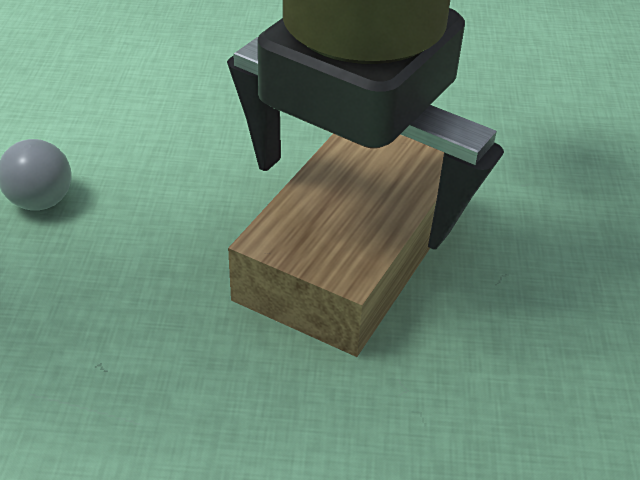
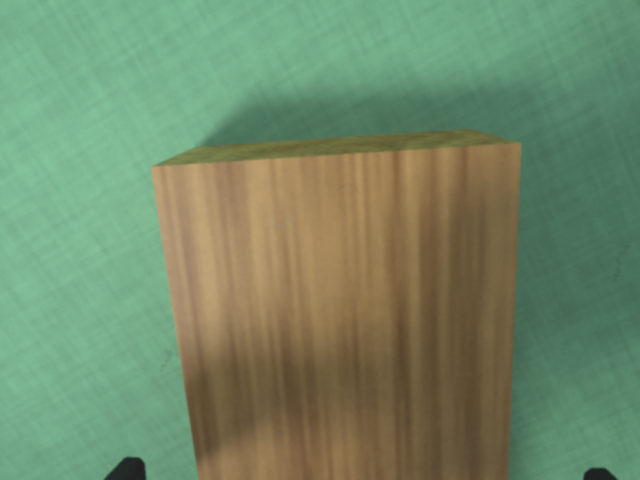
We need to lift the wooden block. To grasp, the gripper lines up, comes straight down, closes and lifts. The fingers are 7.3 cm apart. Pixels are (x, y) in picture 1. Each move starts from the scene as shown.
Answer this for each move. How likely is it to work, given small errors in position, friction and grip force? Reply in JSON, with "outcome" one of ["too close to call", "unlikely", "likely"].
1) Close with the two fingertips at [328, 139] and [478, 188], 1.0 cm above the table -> {"outcome": "too close to call"}
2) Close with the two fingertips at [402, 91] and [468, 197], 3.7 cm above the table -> {"outcome": "unlikely"}
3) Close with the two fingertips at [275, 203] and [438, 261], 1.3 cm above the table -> {"outcome": "likely"}
